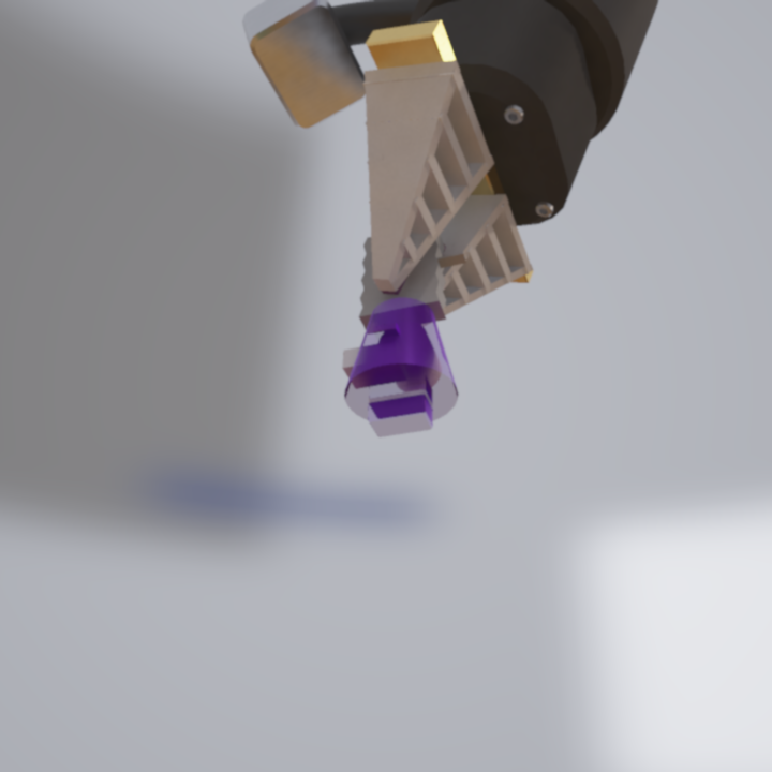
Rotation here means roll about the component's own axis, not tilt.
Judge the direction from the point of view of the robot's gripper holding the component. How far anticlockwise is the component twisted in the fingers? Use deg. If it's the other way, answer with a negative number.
5

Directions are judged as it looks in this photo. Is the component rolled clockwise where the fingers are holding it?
Yes
